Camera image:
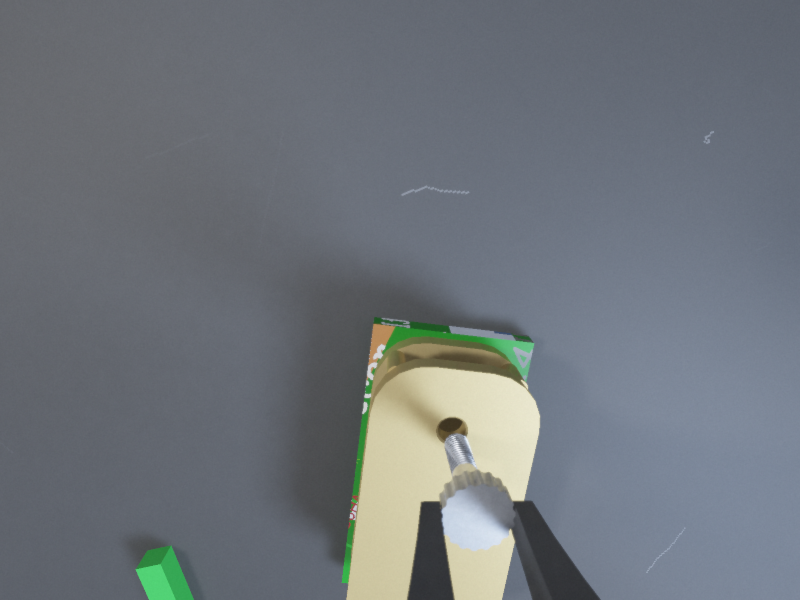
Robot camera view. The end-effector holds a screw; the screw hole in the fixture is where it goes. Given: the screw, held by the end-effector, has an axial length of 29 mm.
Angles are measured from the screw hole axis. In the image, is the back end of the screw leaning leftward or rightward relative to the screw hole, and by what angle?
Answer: Rightward, 2°
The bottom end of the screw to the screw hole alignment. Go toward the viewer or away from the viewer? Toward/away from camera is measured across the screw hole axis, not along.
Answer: Toward
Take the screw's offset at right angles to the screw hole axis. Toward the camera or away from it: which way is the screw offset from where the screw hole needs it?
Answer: Away
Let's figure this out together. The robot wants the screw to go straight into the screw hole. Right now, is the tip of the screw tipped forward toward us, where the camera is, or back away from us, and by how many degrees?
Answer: Back away from us, 2 degrees.
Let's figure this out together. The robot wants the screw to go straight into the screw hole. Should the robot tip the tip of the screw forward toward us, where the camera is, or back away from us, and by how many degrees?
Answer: Forward toward us, 2 degrees.
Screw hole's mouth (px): (452, 430)
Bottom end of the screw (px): (456, 443)
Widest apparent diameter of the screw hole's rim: 28 px
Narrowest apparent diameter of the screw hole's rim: 25 px
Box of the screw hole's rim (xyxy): [438, 418, 466, 443]
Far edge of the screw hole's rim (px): (454, 443)
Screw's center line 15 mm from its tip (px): (466, 478)
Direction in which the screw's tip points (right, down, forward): [-0.04, -0.22, 0.97]
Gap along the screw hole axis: 2 mm
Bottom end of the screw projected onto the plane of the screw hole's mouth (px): (455, 440)
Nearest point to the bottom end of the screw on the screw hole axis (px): (452, 434)
